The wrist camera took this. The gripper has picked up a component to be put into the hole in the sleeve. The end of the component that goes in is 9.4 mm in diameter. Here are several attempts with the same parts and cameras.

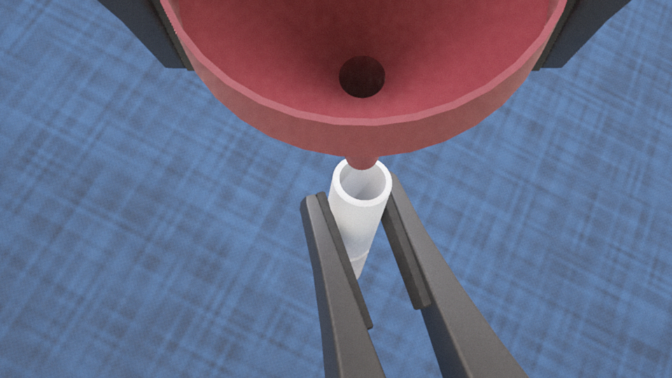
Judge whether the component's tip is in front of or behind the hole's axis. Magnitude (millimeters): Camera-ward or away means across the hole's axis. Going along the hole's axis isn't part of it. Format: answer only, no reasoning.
0.3 mm behind
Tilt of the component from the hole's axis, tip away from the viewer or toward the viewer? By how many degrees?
15° away
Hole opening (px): (362, 179)
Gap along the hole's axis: 9.5 mm

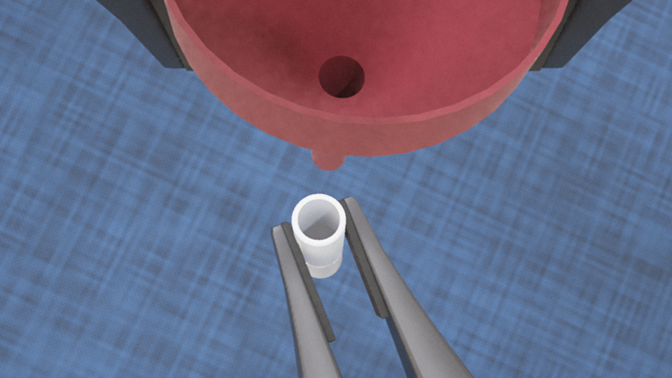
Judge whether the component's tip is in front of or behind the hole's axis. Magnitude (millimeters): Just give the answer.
6.8 mm behind
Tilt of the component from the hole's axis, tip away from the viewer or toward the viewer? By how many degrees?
0°
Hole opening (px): (318, 219)
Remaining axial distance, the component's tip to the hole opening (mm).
Hard to tell when looking along the axis: probably 15 to 35 mm. A look from the side would settle it.

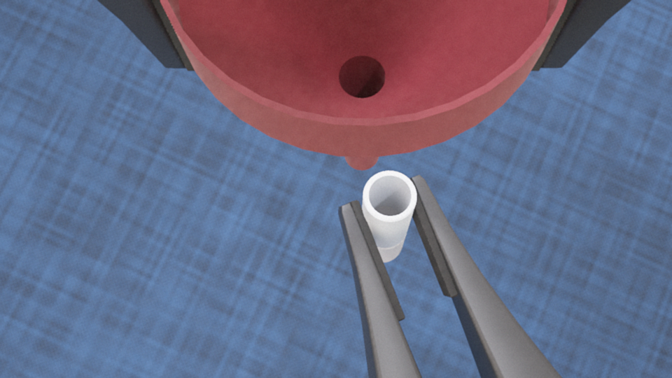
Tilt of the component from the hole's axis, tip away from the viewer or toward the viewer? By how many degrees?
2° away
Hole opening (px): (389, 195)
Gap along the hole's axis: 28.2 mm

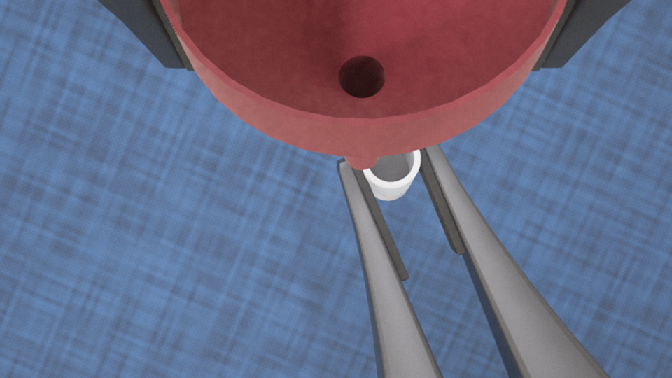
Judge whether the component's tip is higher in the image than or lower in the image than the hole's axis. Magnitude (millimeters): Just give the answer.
0.0 mm
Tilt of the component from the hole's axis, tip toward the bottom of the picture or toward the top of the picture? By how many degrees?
12° down
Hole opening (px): (390, 158)
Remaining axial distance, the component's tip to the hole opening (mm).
Hard to tell when looking along the axis: probably 0 to 14 mm. A look from the side would settle it.

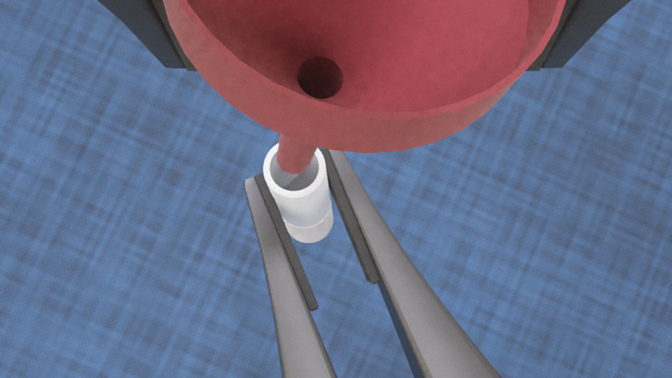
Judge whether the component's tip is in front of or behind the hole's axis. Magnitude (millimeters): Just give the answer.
1.4 mm behind
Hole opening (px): (294, 167)
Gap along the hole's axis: 2.3 mm

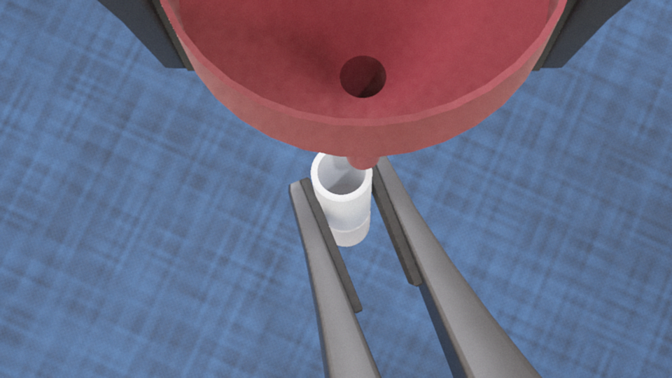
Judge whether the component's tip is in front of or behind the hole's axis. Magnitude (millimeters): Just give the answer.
2.4 mm behind
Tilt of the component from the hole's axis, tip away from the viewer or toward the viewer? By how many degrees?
0°
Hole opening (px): (341, 171)
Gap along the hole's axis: 4.6 mm

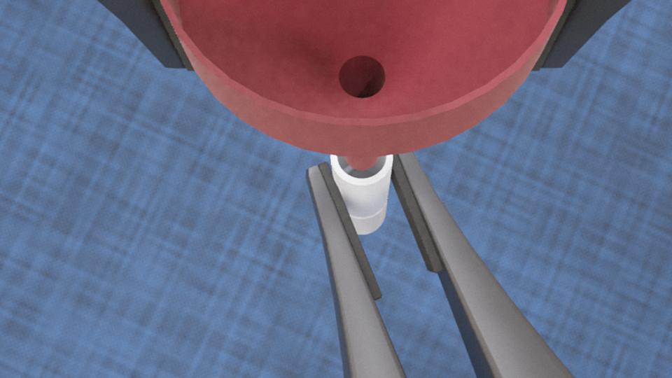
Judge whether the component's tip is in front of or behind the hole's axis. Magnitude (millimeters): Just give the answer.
0.0 mm
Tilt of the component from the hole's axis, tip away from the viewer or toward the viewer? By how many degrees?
0°
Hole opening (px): (361, 154)
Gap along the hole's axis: 0.7 mm

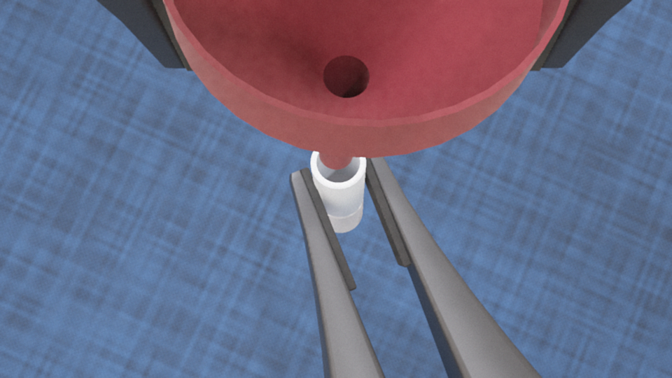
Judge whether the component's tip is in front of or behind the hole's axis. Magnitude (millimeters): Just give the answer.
5.1 mm in front
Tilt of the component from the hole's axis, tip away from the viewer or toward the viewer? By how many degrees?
0°
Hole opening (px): (338, 162)
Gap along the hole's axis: 20.7 mm
